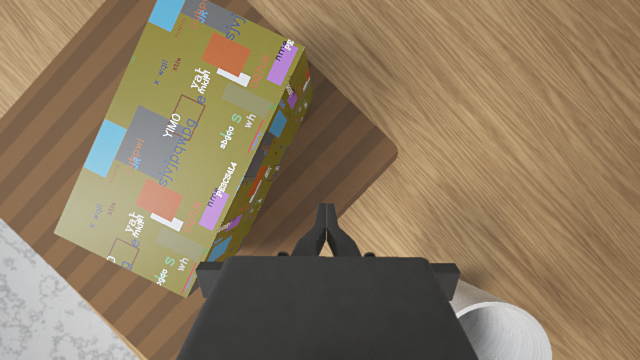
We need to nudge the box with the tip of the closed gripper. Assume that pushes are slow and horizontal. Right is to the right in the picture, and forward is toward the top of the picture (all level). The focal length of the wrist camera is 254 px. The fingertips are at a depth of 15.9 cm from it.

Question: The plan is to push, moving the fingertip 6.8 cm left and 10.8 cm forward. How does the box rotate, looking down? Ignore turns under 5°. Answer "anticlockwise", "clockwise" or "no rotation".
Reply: anticlockwise

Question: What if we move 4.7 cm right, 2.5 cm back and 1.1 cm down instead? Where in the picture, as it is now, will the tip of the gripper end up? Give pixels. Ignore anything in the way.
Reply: [396, 245]

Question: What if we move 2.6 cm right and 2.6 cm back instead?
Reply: [367, 252]
